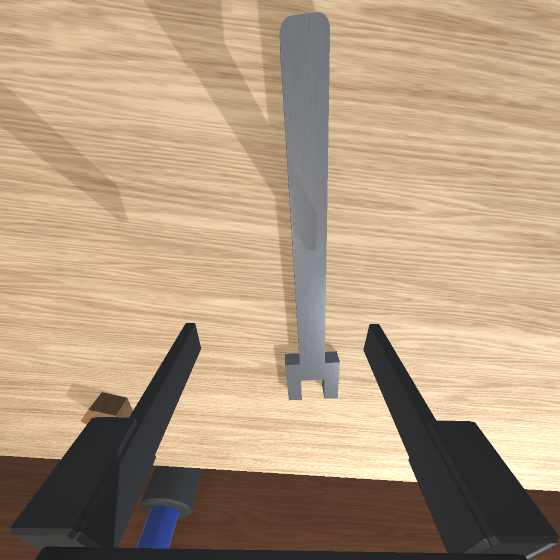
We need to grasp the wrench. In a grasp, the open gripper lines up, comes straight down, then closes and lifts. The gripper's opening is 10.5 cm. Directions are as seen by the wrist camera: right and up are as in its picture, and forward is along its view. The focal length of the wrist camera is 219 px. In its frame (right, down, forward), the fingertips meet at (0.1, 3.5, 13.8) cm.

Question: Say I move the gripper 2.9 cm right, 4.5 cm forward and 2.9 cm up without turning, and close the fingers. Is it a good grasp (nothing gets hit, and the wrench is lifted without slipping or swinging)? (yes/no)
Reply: yes
